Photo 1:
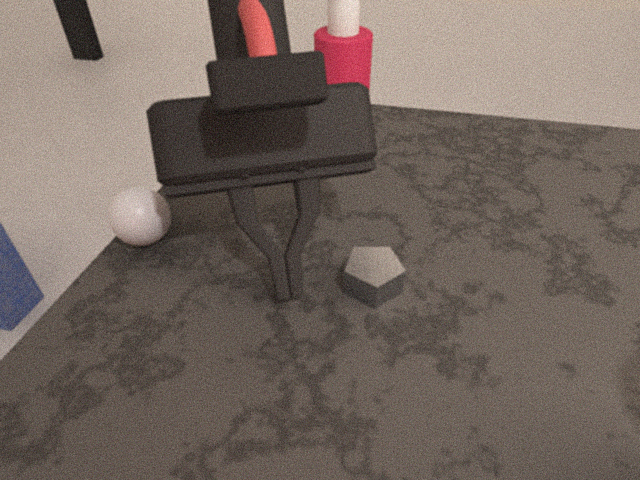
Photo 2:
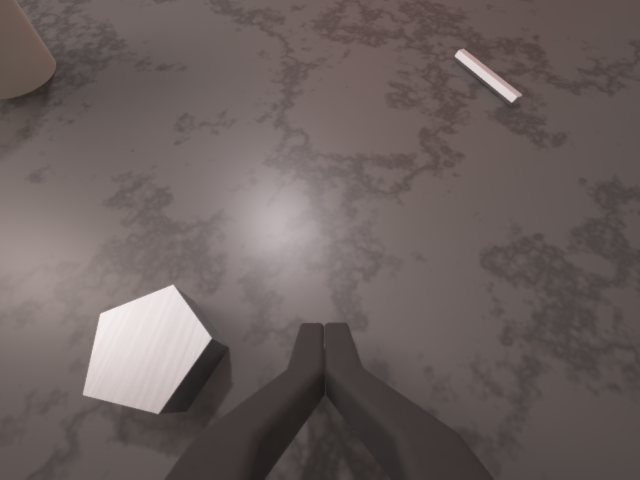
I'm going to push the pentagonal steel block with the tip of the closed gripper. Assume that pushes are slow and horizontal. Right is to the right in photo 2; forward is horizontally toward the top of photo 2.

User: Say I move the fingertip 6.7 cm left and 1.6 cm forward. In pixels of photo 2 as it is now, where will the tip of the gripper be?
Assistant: (150, 293)

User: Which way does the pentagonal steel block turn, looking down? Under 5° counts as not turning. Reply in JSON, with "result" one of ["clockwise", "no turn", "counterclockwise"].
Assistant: {"result": "counterclockwise"}

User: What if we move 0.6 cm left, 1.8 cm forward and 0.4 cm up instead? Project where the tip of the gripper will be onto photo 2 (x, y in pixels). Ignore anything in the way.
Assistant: (308, 283)

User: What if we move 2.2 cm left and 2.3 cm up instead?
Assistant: (247, 321)

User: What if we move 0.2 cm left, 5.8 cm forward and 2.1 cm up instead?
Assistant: (318, 169)
